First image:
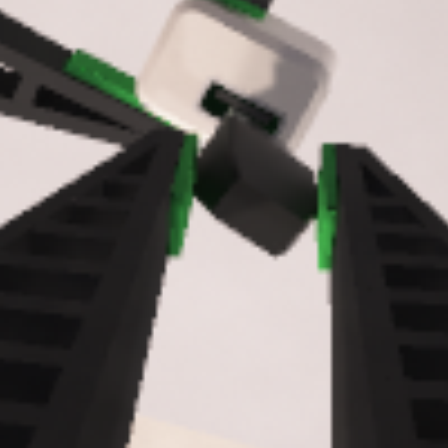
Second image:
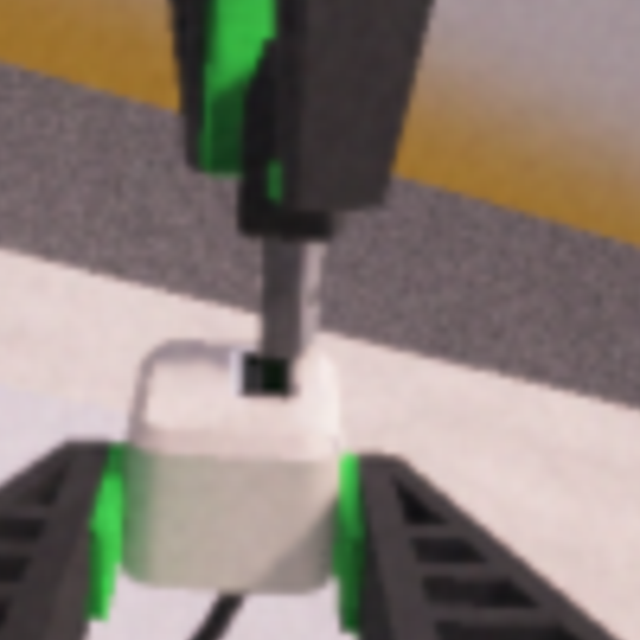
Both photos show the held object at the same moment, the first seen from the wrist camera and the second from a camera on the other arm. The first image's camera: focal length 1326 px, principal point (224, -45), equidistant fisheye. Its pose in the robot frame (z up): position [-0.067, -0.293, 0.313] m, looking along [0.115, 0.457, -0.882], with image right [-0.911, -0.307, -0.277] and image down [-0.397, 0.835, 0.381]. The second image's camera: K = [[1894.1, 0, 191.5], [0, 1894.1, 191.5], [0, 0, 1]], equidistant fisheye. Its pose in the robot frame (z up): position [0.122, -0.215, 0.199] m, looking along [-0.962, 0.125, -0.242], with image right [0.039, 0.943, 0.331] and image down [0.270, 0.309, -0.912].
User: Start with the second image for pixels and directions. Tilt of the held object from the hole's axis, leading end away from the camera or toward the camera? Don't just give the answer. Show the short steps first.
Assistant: If it were straight, the held object would be seen about 70° from end-on
It's seen about 81° from end-on
Its back end leans 81 - 70 = 11° away from the camera, so its leading end points toward the camera
=> Toward

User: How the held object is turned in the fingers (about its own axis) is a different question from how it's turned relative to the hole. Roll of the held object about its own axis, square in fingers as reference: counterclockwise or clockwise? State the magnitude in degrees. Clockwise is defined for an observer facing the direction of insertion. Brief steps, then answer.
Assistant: Across its leading end, its midline runs from (265, 348) to (309, 352)
Square in the fingers, that would run from (267, 350) to (307, 350)
So it's rolled about 32° clockwise
=> 32 degrees clockwise

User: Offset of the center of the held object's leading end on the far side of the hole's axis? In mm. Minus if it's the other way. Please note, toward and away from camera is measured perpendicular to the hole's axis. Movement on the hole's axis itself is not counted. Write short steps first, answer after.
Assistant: The second image: leading end at (287, 350), hole at (264, 374)
The first image: leading end at (253, 138), hole at (239, 113)
Let g be the gap along the axis, d the offset away from the second image's camera, and s the offset to the right in the second image
s ≈ 2.2 mm
In the second image it looks 2.5 mm out along the axis: 0.93 g + 0.36 d = 2.5
In the first image it looks 4.1 mm across the axis (right is positive): 1.0 d + 0.1 s = 4.1
Solving: g = 1.2 mm, d = 3.9 mm
=> 3.9
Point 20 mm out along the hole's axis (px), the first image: (216, 145)
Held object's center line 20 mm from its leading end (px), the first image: (256, 186)
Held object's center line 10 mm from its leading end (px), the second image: (292, 253)
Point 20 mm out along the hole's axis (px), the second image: (275, 182)
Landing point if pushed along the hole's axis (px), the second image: (286, 361)
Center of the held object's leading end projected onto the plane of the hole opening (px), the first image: (254, 136)

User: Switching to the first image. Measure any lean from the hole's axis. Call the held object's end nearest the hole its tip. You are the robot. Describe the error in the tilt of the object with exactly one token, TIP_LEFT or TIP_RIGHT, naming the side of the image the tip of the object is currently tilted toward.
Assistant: TIP_LEFT

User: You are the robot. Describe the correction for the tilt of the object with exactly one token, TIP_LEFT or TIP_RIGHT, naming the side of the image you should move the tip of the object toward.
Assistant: TIP_RIGHT
